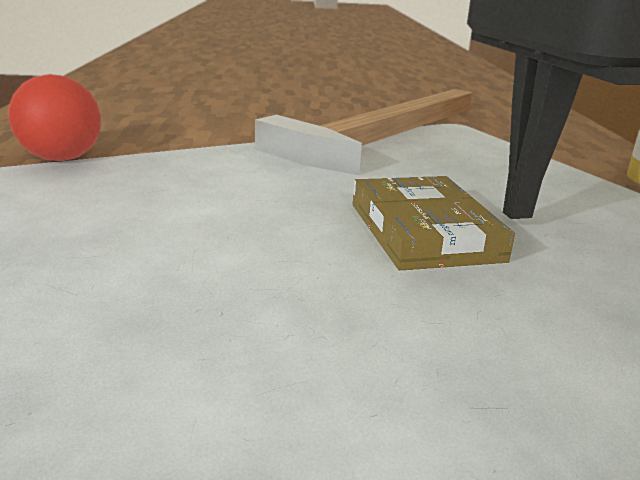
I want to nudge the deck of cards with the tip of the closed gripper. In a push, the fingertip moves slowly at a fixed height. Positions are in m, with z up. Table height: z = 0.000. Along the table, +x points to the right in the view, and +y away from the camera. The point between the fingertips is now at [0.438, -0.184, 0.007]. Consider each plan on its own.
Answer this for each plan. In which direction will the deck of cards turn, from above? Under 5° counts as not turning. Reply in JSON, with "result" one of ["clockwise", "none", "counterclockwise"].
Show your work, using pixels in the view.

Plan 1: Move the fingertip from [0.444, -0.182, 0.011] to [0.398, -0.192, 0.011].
Center of mass: [425, 217]
Path: [527, 207] to [452, 210]
The line of the push goes through the center of mass.
That leaves almost no lever to turn it.
Answer: {"result": "none"}

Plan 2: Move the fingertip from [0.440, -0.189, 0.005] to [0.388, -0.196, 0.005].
Center of mass: [425, 217]
Path: [522, 221] to [434, 223]
Looking along the push, its line passes 0.001 m left of the center of mass.
That leaves almost no lever to turn it.
Answer: {"result": "none"}

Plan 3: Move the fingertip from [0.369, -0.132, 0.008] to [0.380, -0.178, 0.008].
Center of mass: [425, 217]
Path: [388, 177] to [414, 204]
Looking along the push, its line passes 0.001 m left of the center of mass.
That leaves almost no lever to turn it.
Answer: {"result": "none"}

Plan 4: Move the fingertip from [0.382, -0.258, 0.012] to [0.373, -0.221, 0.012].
Center of mass: [425, 217]
Path: [445, 264] to [414, 228]
Looking along the push, its line passes 0.015 m left of the center of mass.
Pushing on the left turns it clockwise.
Answer: {"result": "clockwise"}

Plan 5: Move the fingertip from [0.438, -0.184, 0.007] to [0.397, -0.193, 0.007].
Center of mass: [425, 217]
Path: [517, 215] to [448, 218]
The line of the push goes through the center of mass.
That leaves almost no lever to turn it.
Answer: {"result": "none"}

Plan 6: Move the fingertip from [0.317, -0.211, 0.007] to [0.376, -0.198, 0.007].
Center of mass: [425, 217]
Path: [303, 225] to [412, 220]
The line of the push goes through the center of mass.
That leaves almost no lever to turn it.
Answer: {"result": "none"}
